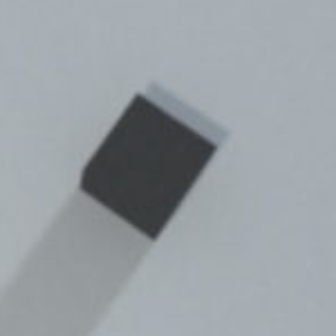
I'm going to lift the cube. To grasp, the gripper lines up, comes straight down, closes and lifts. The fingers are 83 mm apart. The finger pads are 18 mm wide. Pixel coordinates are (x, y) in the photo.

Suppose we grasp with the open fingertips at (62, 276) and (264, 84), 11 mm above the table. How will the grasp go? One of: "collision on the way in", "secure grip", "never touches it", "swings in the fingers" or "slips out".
secure grip
